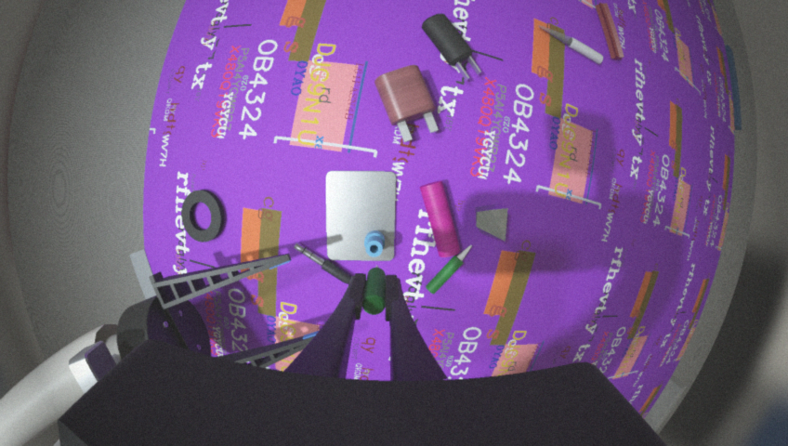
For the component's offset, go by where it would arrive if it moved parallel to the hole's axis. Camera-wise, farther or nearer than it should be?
Farther
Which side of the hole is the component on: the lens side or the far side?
the far side
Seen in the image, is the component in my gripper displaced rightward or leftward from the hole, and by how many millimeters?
Rightward, 3.0 mm
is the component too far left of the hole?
no
